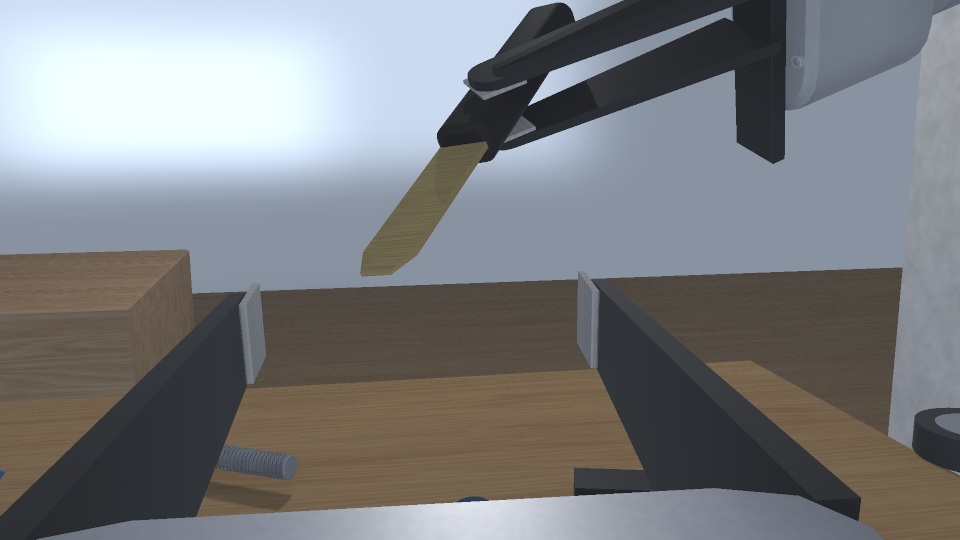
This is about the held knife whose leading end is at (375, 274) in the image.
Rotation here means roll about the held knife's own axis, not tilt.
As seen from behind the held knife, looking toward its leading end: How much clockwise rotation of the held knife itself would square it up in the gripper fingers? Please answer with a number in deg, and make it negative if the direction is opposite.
-9
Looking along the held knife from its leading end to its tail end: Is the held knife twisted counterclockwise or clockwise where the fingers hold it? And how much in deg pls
9° counterclockwise
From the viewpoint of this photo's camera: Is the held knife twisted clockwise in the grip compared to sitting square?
No
